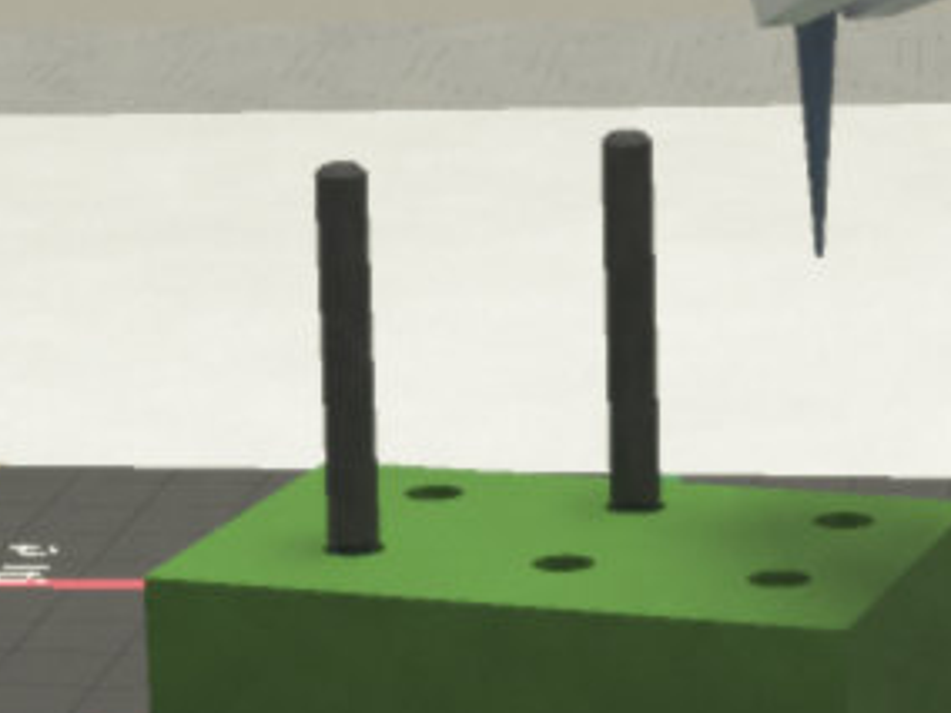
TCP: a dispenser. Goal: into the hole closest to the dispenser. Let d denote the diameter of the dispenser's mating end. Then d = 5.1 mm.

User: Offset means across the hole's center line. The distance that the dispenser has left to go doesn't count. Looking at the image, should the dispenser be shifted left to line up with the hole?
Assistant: No

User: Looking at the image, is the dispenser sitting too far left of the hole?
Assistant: Yes
